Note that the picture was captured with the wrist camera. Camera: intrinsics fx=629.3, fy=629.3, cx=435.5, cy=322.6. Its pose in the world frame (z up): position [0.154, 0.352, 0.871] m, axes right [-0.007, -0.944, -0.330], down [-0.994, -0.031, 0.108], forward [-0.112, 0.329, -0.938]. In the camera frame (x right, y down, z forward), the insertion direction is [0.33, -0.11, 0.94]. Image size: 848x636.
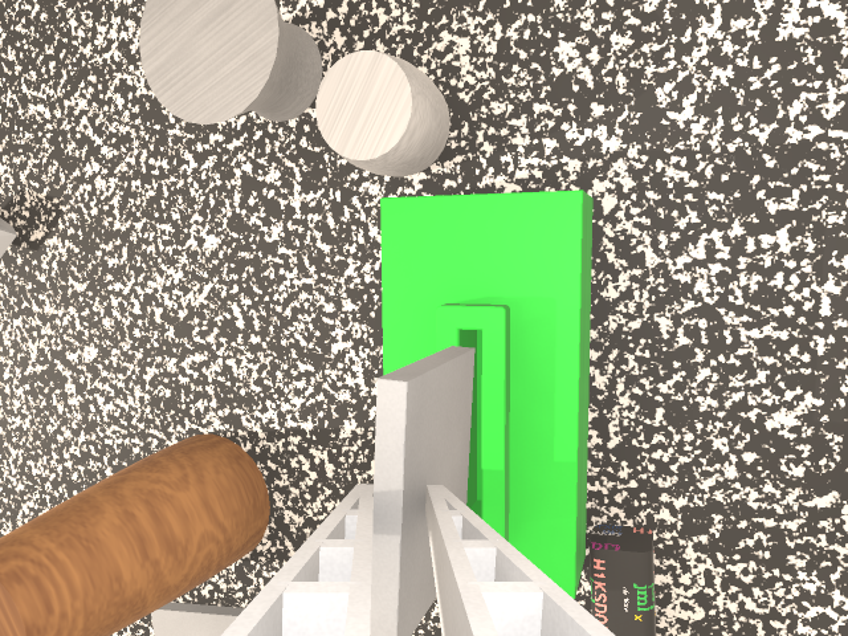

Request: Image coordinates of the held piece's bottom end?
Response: [458, 451]
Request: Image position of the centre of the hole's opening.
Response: [470, 429]
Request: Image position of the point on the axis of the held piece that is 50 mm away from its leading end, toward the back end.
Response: [391, 516]
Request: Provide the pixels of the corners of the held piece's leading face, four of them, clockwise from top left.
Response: [452, 345], [475, 348], [464, 554], [442, 549]
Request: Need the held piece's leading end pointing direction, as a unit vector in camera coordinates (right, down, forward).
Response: [0.33, -0.10, 0.94]
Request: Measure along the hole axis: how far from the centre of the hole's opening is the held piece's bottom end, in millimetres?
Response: 12.7 mm
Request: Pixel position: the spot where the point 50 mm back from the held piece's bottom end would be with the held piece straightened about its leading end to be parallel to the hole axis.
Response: [391, 518]
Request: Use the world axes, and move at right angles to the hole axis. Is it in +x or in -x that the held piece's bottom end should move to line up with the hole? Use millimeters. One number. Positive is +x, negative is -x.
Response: 3.1
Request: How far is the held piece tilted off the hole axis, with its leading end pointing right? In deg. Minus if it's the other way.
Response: 0
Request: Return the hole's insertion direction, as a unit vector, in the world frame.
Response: [0.00, 0.00, -1.00]
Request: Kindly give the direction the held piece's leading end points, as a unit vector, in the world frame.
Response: [-0.01, 0.00, -1.00]
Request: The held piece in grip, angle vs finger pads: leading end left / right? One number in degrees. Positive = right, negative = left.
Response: 24
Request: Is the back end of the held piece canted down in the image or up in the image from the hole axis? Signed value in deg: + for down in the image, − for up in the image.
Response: -1
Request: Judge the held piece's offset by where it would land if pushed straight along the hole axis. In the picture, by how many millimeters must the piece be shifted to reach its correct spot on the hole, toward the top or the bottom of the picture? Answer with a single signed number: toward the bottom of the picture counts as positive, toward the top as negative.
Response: -3.1 mm
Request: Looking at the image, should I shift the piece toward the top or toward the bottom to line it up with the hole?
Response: Shift it toward the top of the image.
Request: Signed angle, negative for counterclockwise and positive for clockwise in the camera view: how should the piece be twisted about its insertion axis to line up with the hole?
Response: -3°
